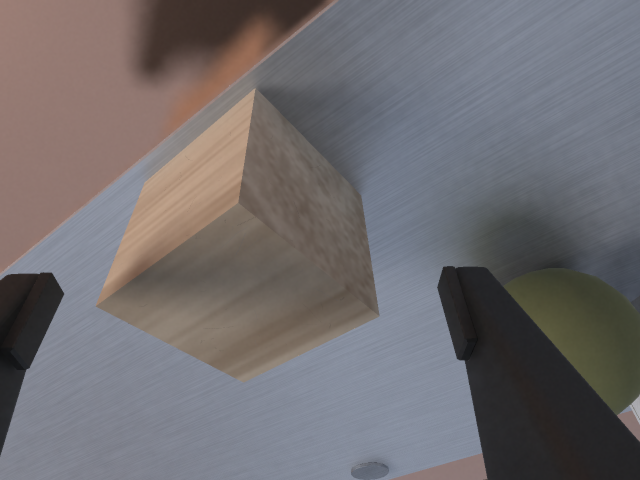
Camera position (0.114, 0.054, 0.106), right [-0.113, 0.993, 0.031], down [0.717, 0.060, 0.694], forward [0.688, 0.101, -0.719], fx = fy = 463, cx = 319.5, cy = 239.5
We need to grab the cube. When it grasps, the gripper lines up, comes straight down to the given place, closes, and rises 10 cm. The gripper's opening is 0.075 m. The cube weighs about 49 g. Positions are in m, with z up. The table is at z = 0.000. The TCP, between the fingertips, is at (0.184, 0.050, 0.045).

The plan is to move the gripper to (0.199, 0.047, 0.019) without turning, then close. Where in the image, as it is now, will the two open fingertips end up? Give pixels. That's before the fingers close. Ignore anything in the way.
(101, 244) and (390, 240)

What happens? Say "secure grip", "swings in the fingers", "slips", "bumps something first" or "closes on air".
secure grip
